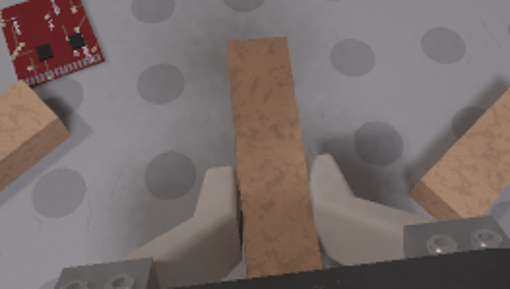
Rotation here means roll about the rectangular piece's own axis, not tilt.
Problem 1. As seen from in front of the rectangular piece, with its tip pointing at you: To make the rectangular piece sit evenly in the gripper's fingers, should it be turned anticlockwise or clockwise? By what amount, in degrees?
clockwise, 4.3°
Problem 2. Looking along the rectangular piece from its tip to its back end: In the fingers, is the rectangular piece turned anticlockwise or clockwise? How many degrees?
anticlockwise, 4.3°
